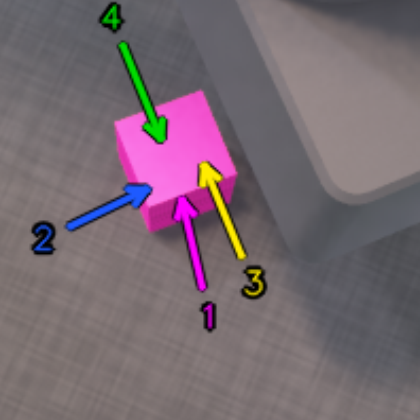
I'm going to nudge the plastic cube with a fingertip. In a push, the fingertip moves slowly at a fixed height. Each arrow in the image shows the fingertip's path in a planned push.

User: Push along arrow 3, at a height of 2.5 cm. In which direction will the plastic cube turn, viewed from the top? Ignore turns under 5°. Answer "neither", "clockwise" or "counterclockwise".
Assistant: counterclockwise
